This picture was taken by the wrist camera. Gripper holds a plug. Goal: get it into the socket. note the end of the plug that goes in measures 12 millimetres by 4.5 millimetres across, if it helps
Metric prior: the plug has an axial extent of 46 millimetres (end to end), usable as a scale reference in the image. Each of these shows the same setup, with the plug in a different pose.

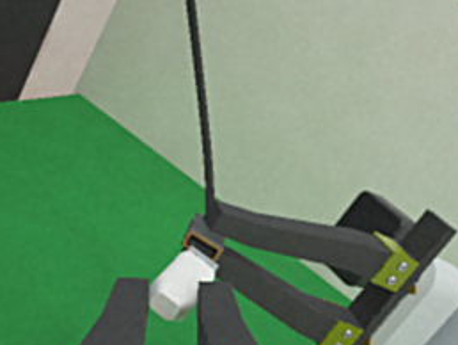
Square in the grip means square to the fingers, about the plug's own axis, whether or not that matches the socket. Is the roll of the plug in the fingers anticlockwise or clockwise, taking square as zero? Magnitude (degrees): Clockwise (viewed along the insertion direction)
Clockwise, 31.4°
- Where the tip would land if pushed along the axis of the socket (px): [205, 245]
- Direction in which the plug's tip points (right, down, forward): [0.29, -0.20, 0.93]

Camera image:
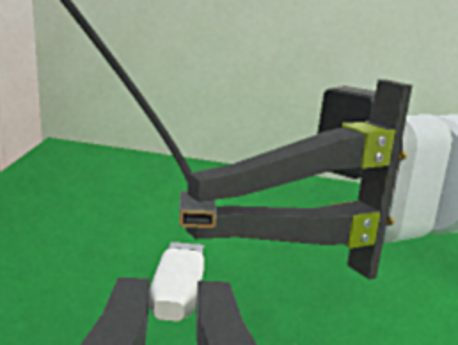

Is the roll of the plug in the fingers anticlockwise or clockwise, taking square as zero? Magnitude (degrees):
Clockwise, 0.1°
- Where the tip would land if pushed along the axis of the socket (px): [186, 218]
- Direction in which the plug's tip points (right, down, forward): [0.15, -0.31, 0.94]
